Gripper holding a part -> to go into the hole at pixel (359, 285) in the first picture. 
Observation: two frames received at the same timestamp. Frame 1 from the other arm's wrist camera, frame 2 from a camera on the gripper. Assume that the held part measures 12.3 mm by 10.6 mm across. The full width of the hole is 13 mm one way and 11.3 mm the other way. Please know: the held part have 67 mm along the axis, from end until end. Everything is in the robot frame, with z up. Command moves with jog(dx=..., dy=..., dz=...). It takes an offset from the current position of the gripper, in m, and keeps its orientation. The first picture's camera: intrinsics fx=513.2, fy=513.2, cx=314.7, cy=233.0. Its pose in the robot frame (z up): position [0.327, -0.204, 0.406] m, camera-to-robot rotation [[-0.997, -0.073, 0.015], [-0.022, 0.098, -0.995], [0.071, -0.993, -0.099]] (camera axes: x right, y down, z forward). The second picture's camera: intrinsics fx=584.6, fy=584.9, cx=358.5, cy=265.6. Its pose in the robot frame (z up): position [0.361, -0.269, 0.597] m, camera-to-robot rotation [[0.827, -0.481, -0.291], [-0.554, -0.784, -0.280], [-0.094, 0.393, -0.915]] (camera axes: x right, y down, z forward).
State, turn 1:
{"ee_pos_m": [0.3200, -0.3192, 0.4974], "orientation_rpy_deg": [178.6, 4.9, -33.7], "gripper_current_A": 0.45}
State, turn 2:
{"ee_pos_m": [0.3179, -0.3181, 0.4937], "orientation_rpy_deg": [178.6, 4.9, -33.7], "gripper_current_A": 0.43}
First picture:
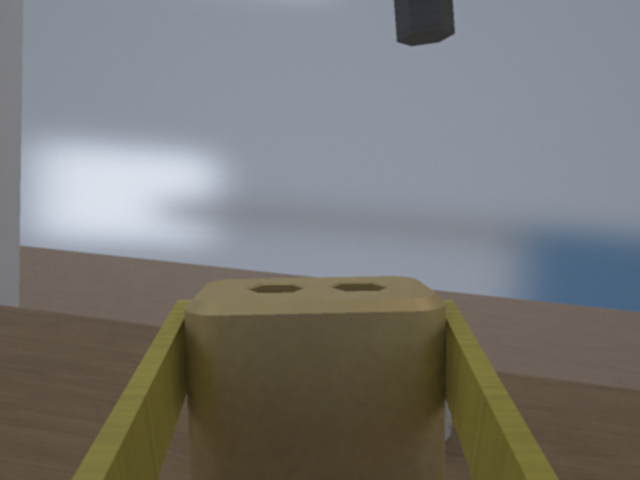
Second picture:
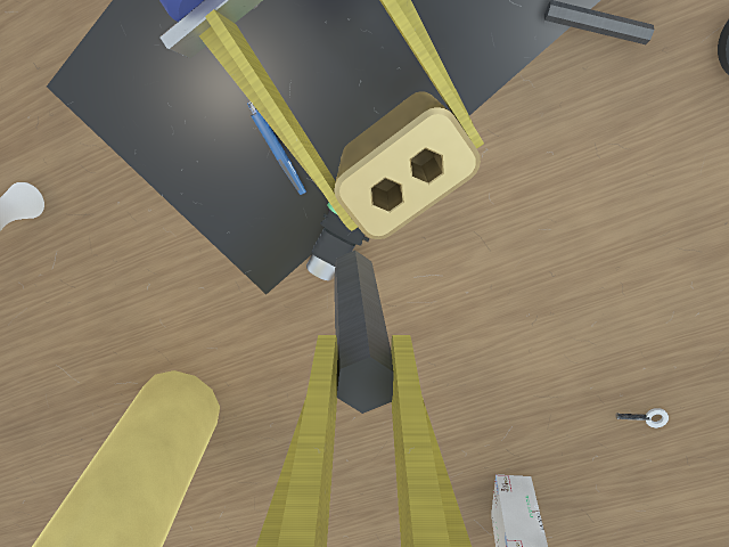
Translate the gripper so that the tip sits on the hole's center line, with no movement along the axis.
jog(dx=0.0145, dy=0.0010, dz=-0.0012)
